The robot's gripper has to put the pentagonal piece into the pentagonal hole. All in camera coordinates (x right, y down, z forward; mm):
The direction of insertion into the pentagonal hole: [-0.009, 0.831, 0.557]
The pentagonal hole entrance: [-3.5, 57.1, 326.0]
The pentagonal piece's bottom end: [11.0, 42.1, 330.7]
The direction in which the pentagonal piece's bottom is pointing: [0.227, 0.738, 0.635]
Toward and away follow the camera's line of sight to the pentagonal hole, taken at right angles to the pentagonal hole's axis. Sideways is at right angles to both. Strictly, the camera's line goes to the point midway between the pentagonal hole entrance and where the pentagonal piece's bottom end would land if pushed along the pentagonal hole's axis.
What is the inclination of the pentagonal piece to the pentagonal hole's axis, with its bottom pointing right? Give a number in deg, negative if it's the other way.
13

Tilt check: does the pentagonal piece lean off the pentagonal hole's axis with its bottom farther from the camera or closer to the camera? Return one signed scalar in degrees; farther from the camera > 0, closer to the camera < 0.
7

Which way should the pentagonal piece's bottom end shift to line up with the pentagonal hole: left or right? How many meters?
left, 0.0141 m

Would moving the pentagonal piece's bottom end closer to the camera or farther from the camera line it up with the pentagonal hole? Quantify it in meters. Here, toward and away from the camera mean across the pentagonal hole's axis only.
closer, 0.0126 m
